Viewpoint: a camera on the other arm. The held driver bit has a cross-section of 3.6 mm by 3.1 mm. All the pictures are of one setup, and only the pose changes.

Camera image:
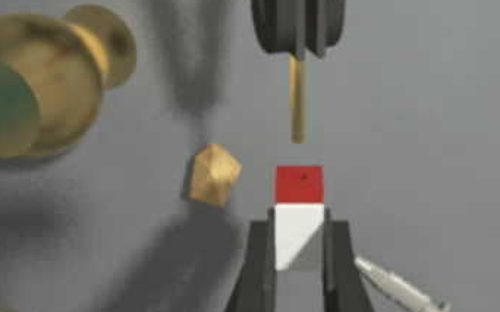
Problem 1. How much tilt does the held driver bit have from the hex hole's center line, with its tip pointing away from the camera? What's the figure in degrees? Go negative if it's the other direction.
0
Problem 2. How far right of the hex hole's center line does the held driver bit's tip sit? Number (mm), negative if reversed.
-0.3
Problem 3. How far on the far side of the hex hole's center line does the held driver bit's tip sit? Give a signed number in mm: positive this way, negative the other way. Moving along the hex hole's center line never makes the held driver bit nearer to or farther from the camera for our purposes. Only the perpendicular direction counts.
0.0
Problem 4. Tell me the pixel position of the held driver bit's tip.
[298, 141]
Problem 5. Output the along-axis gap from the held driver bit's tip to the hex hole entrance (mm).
11.0 mm

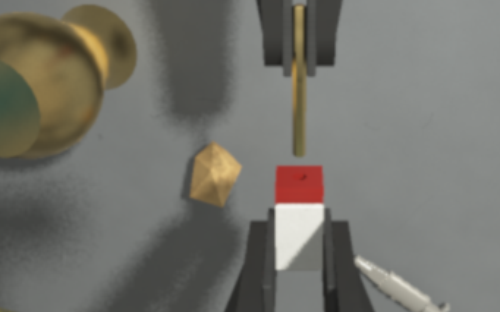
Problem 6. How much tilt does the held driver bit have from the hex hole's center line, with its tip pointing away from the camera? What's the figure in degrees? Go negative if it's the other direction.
0
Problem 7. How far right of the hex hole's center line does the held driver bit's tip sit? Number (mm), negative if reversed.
0.0
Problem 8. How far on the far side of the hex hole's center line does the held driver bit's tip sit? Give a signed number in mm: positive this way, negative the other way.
0.0
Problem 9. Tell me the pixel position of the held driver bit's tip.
[299, 155]
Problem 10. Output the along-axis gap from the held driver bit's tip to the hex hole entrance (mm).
6.7 mm

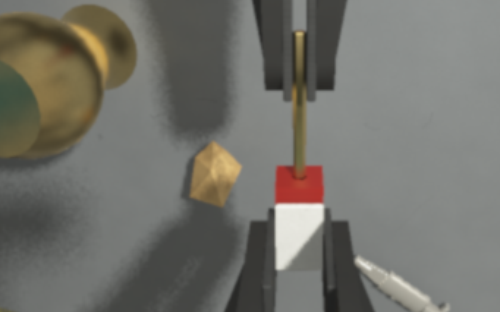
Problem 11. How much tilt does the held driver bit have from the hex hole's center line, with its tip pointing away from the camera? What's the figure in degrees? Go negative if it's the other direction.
0
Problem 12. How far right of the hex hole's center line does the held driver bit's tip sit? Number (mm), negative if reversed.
0.0
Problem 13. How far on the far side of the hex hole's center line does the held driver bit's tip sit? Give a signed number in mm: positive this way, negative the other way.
0.0
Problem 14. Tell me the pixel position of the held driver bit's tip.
[299, 176]
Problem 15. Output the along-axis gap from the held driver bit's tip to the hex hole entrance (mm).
0.2 mm

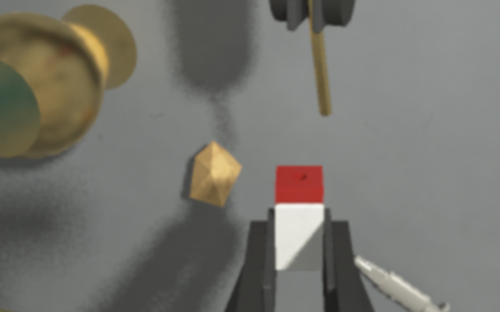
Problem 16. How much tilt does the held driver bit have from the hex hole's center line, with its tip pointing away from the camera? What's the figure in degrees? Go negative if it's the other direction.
0
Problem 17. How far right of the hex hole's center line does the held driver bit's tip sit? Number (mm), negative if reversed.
7.2
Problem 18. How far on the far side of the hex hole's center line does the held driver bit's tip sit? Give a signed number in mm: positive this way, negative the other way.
7.6
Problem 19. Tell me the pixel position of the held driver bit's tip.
[325, 114]
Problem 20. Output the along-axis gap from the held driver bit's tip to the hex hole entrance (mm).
15.6 mm

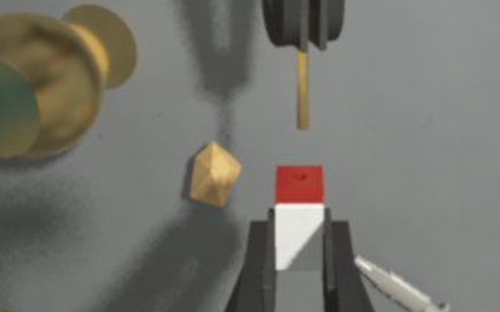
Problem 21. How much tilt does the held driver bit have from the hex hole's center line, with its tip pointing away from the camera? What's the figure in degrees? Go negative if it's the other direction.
-8
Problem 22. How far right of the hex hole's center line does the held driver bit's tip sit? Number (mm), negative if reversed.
1.1
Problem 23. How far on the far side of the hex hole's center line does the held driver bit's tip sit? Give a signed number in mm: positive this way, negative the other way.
19.7
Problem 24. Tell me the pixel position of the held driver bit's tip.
[303, 129]
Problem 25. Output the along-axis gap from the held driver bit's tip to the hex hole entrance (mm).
5.3 mm

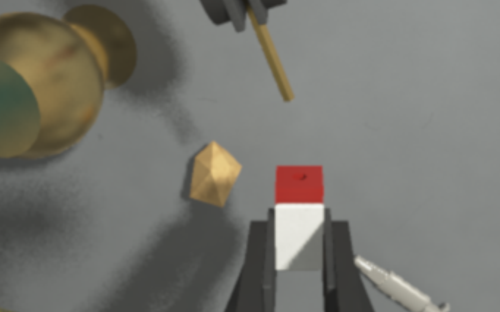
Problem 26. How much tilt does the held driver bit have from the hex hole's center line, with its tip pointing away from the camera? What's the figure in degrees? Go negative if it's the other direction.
11
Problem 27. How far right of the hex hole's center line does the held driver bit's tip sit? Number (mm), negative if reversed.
-2.7
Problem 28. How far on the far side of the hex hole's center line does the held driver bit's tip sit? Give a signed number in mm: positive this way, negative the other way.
-1.5
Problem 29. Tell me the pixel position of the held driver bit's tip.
[289, 98]
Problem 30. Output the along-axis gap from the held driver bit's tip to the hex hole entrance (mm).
24.1 mm

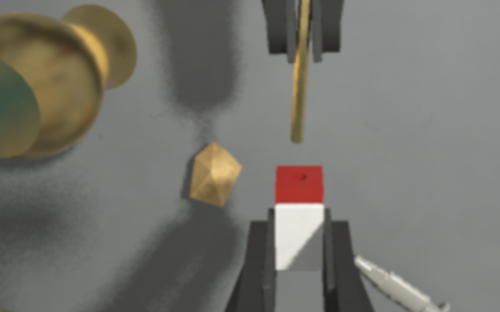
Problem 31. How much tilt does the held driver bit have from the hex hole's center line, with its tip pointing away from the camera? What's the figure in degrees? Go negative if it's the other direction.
0
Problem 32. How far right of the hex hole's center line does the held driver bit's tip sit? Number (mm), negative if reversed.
-0.7
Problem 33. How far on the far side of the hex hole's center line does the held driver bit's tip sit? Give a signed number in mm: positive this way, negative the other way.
4.0
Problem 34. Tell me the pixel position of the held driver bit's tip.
[296, 141]
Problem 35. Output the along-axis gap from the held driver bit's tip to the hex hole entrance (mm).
8.9 mm

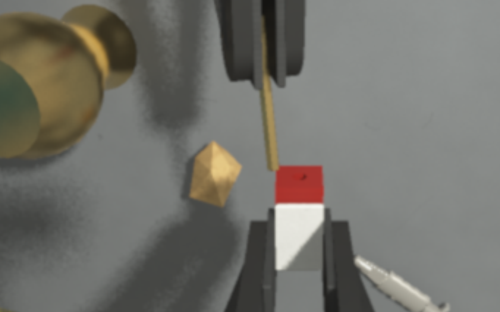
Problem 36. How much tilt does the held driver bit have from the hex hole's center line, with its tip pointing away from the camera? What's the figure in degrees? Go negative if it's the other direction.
-8
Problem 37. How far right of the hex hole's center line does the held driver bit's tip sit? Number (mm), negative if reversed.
-7.1
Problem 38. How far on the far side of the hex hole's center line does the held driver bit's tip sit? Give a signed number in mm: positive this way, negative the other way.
-2.1
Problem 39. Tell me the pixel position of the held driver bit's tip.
[273, 169]
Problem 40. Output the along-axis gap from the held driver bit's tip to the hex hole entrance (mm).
3.5 mm
